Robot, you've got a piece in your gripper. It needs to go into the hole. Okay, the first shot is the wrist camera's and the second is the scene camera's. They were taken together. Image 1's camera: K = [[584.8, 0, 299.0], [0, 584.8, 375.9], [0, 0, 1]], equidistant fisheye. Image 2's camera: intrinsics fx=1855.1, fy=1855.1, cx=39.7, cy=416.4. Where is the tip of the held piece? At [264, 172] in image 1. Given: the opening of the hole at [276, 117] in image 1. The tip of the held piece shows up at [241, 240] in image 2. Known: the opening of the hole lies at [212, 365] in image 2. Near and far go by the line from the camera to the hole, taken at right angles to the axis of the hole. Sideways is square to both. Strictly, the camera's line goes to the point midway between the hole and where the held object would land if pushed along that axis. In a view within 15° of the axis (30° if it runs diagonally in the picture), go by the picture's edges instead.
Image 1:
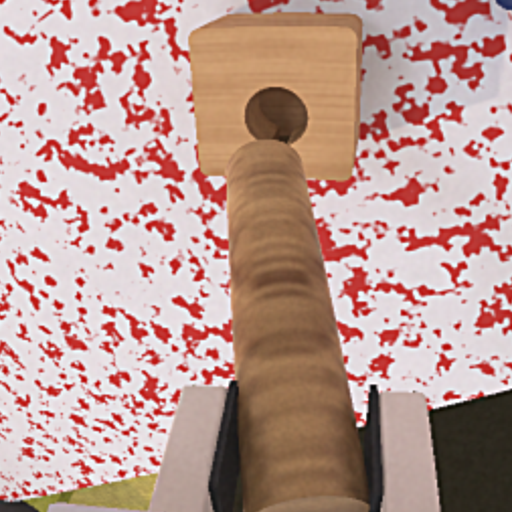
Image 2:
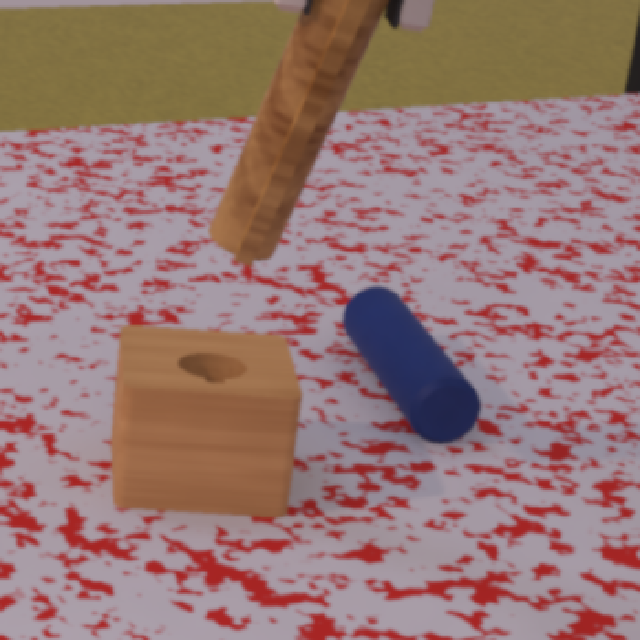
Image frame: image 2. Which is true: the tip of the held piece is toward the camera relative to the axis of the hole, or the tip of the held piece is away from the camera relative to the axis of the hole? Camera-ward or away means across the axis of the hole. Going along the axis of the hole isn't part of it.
toward
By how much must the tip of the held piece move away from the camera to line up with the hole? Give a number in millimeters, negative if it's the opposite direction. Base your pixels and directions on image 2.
+2.3
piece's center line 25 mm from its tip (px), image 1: [272, 238]
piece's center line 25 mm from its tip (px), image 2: [276, 160]
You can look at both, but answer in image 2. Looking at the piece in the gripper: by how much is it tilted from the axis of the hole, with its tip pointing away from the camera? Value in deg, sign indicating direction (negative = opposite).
+10
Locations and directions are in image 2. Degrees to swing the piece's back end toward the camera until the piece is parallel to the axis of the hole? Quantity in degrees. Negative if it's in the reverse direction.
-10
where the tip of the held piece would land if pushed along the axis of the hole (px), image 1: [289, 126]
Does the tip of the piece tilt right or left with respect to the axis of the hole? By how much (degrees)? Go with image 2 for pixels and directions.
16° left
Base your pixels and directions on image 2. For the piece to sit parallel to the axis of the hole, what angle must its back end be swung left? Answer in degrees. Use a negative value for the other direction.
+16
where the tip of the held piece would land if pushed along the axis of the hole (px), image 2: [227, 370]
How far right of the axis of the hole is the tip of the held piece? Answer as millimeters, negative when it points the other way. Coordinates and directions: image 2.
+4.2
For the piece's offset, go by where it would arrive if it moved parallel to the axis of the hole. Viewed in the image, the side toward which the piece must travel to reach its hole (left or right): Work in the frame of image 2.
Left
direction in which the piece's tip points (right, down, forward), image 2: [-0.30, 0.77, 0.56]
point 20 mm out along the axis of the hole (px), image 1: [262, 138]
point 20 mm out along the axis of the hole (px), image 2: [219, 296]
